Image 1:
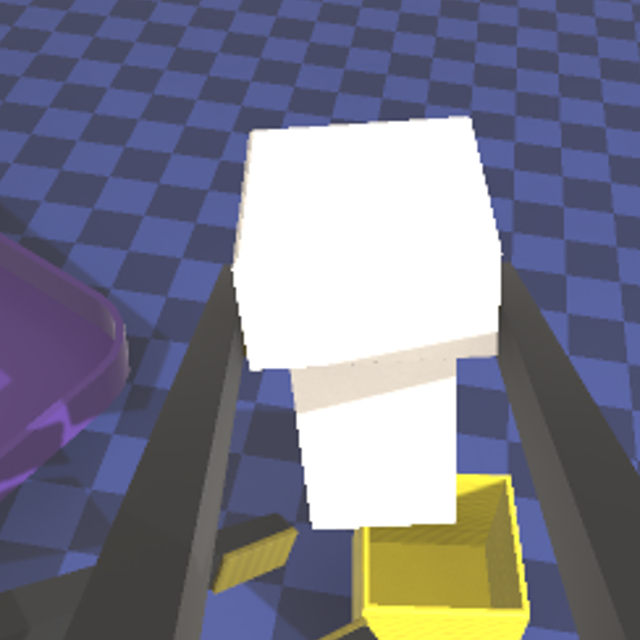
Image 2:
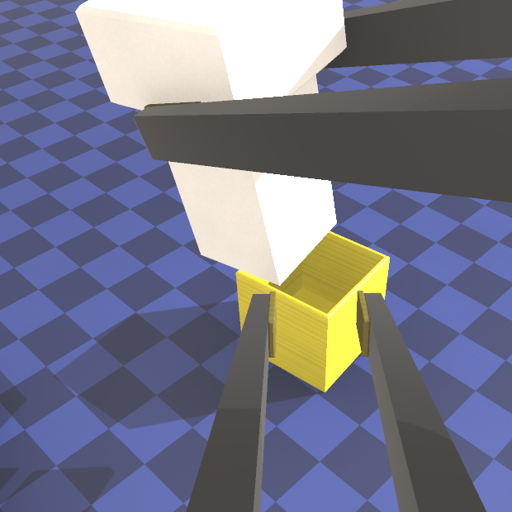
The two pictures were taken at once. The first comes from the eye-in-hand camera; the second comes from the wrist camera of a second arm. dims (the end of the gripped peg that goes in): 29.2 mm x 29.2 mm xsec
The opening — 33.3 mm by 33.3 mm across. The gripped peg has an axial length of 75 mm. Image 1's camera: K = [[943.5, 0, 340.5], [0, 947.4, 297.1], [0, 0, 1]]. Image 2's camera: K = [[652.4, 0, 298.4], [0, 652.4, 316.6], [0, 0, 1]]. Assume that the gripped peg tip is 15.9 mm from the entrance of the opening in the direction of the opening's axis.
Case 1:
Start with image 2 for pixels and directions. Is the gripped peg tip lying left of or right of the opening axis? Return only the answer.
Left
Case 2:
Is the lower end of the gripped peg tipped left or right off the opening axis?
Right
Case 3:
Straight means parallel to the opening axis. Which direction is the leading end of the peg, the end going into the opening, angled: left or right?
right
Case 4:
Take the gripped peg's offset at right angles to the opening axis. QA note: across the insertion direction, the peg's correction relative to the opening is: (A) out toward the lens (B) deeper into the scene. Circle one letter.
B
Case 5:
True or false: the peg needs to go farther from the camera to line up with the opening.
True
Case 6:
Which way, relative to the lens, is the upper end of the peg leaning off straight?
Toward the lens
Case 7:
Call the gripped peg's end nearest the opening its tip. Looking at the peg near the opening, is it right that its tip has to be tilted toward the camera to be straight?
Yes
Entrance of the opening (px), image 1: (441, 538)
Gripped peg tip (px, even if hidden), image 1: (380, 474)
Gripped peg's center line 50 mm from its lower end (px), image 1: (369, 297)
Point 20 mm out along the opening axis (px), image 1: (454, 488)
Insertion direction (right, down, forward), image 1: [-0.06, 0.70, 0.71]
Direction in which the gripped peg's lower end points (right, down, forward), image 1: [0.07, 0.77, 0.64]
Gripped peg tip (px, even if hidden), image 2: (269, 241)
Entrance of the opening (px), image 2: (313, 263)
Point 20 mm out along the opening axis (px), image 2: (314, 213)
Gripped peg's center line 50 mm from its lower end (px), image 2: (231, 86)
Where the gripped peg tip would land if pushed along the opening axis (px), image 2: (271, 282)
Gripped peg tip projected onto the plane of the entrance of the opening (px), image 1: (374, 513)
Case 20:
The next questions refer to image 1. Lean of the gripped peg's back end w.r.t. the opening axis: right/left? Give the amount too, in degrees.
Left, 8°
